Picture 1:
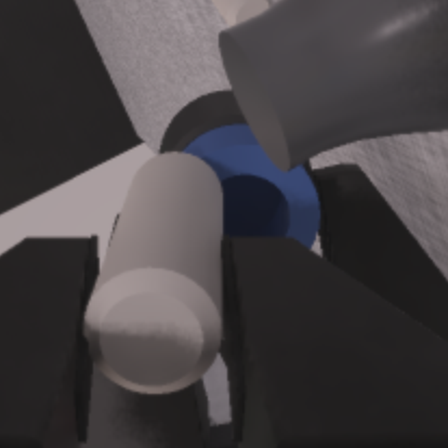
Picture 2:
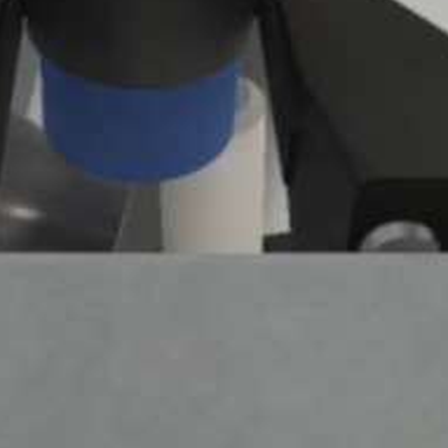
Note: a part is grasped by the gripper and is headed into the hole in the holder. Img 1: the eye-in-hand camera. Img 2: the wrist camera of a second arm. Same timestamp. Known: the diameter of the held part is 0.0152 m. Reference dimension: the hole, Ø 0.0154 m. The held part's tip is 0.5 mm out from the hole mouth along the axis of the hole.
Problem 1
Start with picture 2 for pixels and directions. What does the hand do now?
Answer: Swing the part's tail end 3° left, pivoting on its leading end. Move the part 9.7 mm left and 7.3 mm to the near side. Then slide it straight in.
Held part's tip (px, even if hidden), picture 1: [176, 194]
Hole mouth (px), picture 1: [243, 219]
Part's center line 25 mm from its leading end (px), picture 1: [167, 245]
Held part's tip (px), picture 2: [210, 92]
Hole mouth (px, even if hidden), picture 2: [138, 118]
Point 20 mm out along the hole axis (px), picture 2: [136, 229]
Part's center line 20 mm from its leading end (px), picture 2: [211, 198]
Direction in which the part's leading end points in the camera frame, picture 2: [-0.05, -0.84, -0.54]
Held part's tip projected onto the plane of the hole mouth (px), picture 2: [210, 89]
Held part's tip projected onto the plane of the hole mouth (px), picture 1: [176, 193]
